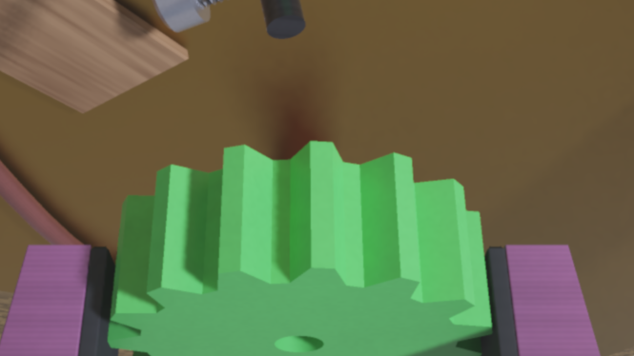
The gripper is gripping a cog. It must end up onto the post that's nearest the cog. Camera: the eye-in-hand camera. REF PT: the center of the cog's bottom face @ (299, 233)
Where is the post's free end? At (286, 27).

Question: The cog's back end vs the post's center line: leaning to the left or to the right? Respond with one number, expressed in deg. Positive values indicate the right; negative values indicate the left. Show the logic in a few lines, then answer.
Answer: Leading end at (299, 233)
10 mm back along its center line: (299, 310)
If it were straight, that would be at (314, 310)
The difference has a component of 15.3 px to the left
At about 8.54 px/mm, that's 15.3 / 8.54 = 1.8 mm
Its back end leans asin(1.8 / 10) = 10° that way, so its leading end points to the right
Answer: -10
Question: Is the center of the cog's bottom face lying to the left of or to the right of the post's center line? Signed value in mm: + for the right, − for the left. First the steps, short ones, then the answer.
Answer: Leading end at (299, 233), post at (286, 27)
Gap along the axis ≈ 29.7 mm
Pushed straight on, it lands at (259, 36)
Its miss has a component of 28.5 px to the left
Scale that way ≈ 7.33 px/mm
Offset = 28.5 / 7.33 = 3.9 mm
Answer: -3.9
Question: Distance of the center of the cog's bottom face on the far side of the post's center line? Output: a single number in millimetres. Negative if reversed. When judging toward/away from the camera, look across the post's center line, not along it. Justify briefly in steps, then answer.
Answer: Leading end at (299, 233), post at (286, 27)
Gap along the axis ≈ 29.7 mm
Pushed straight on, it lands at (259, 36)
Its miss has a component of 3.3 px further from the camera
Scale that way ≈ 4.21 px/mm
Offset = 3.3 / 4.21 = 0.8 mm
Answer: 0.8
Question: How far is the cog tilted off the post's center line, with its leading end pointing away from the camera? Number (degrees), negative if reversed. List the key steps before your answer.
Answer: Leading end at (299, 233)
10 mm back along its center line: (299, 310)
If it were straight, that would be at (314, 310)
The difference has a component of 1.6 px nearer to the camera
At about 2.73 px/mm, that's 1.6 / 2.73 = 0.6 mm
Its back end leans asin(0.6 / 10) = 3° that way, so its leading end points further from the camera
Answer: 3
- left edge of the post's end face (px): (266, 31)
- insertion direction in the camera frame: [-0.18, -0.86, 0.47]
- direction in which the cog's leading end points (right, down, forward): [0.00, -0.86, 0.52]
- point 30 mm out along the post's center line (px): (330, 226)
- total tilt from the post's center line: 11°
